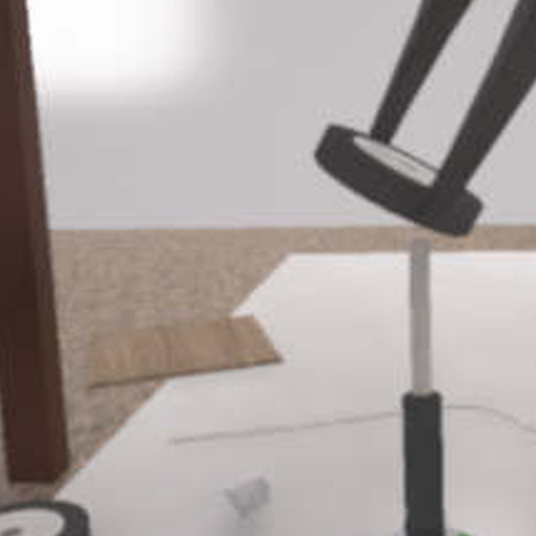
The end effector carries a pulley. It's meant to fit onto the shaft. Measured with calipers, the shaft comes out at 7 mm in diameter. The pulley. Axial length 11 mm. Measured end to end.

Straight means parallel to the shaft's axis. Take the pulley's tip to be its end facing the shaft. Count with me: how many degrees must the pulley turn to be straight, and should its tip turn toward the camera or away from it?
4 degrees, toward the camera.
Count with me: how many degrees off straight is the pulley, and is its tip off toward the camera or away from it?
4 degrees, away from the camera.
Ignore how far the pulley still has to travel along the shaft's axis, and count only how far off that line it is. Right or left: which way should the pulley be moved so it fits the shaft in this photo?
right
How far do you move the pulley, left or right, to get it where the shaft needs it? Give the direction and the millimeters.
8.2 mm right
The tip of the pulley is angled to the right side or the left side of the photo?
It is angled to the left side.
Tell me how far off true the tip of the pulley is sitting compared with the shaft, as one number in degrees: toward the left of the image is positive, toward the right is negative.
28°
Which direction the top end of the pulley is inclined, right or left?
It is inclined to the right.
